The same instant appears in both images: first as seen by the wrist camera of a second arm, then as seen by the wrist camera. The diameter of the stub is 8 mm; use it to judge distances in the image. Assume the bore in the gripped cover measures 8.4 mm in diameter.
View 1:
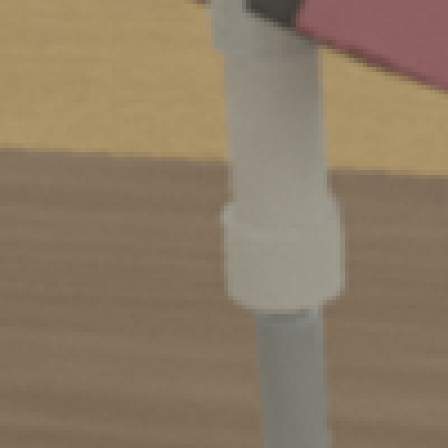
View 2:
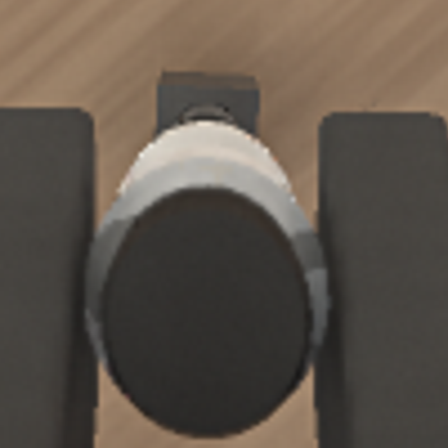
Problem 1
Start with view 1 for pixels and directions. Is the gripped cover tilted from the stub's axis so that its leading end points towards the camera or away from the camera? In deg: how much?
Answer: 0°
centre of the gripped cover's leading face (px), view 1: [286, 286]
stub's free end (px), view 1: [286, 305]
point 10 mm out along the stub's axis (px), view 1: [281, 230]
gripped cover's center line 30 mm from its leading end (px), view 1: [270, 47]
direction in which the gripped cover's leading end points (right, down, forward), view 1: [0.01, 0.83, 0.55]
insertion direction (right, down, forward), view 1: [0.01, 0.83, 0.56]
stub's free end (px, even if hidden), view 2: [206, 210]
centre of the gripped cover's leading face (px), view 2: [206, 215]
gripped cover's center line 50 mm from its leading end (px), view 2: [206, 308]
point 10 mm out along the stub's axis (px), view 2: [206, 222]
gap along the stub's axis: 2.5 mm
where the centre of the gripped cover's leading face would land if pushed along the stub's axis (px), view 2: [206, 212]
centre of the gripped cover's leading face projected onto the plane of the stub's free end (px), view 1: [287, 305]

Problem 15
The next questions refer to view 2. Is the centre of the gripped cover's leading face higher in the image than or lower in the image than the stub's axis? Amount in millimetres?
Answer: lower, 0.1 mm
